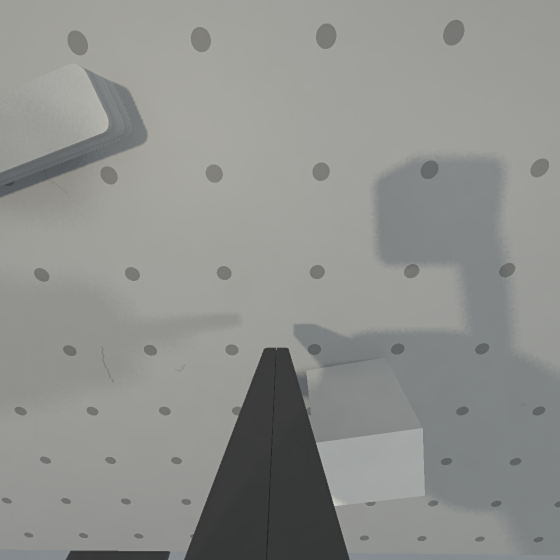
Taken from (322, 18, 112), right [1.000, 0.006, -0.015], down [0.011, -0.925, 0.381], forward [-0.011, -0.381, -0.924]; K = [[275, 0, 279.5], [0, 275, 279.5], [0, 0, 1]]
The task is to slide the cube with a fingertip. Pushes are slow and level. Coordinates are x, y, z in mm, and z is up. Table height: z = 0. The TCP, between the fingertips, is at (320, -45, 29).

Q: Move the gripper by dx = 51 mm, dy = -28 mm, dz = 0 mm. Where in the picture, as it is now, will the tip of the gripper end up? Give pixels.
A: (402, 411)

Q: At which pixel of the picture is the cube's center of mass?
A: (359, 426)

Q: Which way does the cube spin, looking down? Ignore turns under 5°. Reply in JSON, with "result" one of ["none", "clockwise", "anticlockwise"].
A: {"result": "clockwise"}

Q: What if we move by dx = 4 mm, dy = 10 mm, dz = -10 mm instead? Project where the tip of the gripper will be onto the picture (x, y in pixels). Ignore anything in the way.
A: (288, 316)
